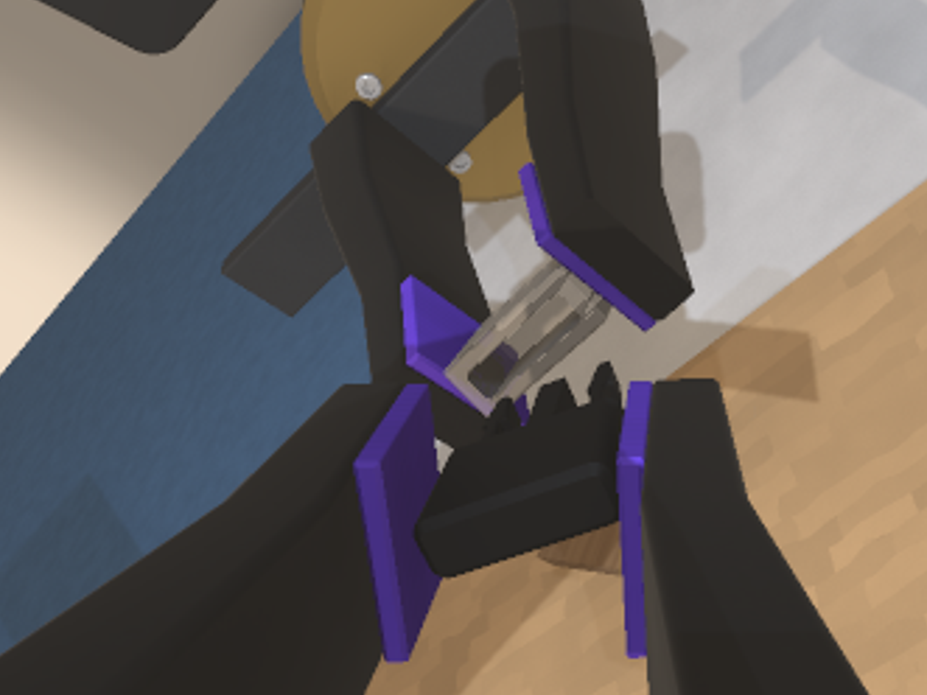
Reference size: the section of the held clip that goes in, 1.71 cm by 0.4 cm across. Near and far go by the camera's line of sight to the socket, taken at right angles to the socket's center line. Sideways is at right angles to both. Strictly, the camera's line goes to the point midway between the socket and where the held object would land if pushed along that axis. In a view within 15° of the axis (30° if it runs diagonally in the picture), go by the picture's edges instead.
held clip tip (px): x=559, y=393
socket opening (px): x=523, y=347
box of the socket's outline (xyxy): [464, 291, 583, 401]
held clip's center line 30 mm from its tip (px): x=525, y=500
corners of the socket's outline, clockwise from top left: x=464, y=376, x=558, y=291, x=583, y=318, x=489, y=401
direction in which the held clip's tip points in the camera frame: [-0.02, -0.40, 0.91]
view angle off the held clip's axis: 22°
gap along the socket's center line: 8 mm
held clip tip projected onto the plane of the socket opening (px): x=569, y=371
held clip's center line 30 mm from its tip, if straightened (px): x=510, y=495
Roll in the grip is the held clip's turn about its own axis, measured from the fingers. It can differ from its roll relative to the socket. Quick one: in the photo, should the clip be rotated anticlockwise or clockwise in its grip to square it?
It should be rotated clockwise in its grip.
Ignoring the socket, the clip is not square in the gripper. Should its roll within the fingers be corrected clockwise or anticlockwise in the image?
Clockwise
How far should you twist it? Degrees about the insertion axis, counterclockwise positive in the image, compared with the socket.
+21
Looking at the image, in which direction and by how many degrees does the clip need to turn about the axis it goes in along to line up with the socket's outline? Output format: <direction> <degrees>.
counterclockwise 21
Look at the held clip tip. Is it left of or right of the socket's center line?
right
